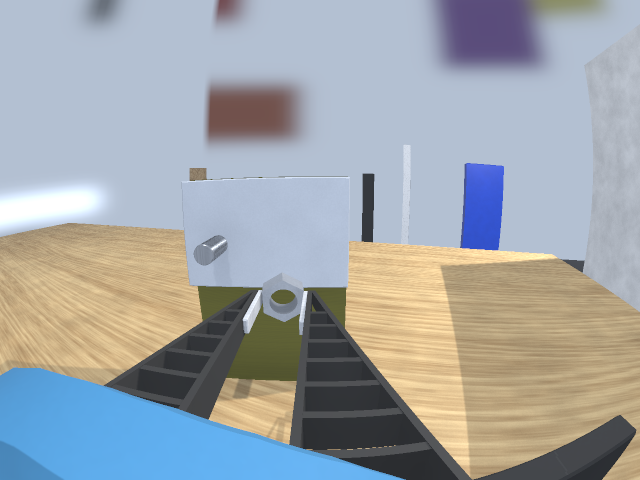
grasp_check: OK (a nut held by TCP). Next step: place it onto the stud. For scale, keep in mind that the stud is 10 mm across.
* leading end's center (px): (283,292)
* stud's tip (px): (203,255)
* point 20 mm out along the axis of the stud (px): (185,267)
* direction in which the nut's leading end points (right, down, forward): [-0.13, -0.27, 0.95]
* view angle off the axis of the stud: 25.5°
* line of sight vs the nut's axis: 25.7°
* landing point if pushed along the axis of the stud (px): (284,286)
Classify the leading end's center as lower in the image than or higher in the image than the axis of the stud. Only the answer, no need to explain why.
lower
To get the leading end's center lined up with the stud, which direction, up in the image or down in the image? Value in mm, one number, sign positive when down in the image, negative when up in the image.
-14.2
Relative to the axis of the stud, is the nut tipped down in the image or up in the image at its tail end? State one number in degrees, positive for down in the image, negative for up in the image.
4.4
